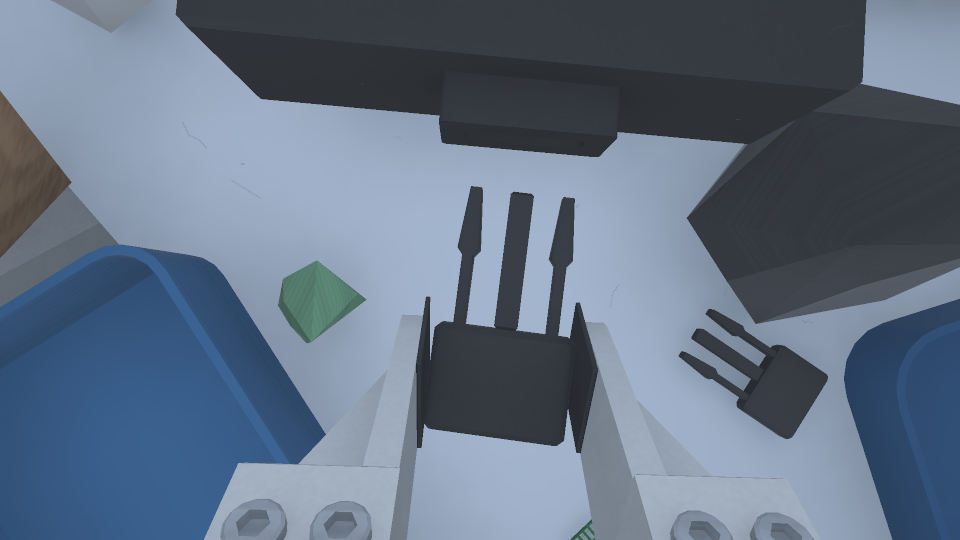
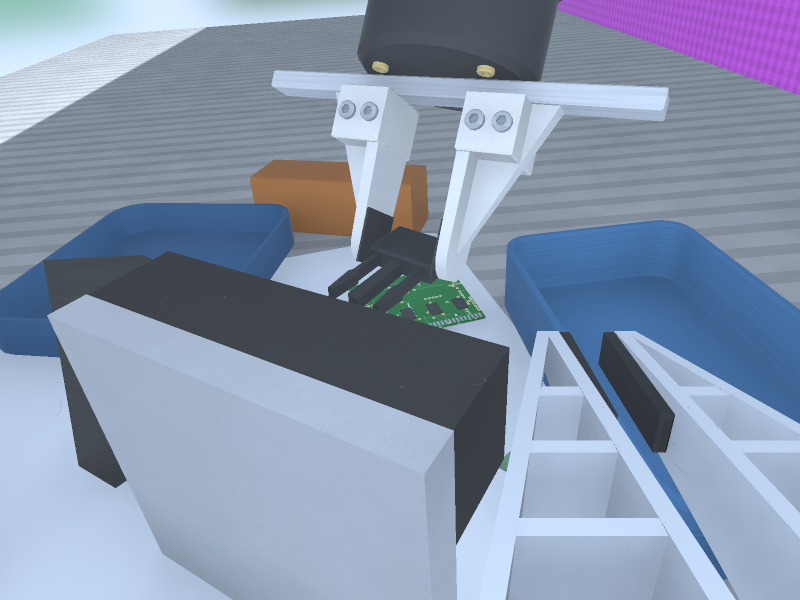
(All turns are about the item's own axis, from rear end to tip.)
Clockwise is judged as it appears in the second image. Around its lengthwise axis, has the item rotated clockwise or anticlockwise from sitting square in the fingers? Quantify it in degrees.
4.6 deg clockwise
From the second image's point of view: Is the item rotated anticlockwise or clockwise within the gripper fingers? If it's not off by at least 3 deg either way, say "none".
Clockwise
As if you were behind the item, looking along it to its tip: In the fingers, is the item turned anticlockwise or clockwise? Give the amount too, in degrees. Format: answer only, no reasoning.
4.6 deg anticlockwise
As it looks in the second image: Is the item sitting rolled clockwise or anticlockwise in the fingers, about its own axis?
Clockwise
